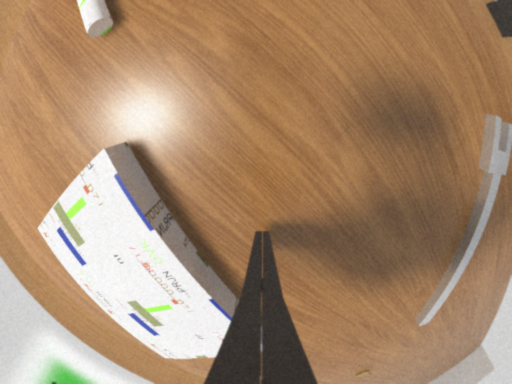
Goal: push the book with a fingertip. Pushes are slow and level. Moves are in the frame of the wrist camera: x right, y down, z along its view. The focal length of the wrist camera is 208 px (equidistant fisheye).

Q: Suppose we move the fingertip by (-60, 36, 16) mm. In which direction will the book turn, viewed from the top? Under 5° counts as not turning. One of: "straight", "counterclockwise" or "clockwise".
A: straight

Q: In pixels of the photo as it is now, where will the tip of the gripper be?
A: (173, 283)

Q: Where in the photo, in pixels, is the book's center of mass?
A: (143, 292)

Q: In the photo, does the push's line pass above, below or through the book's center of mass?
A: Through it

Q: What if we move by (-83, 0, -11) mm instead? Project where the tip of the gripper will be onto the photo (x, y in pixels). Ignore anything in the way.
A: (116, 239)

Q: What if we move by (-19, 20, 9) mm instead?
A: (230, 269)
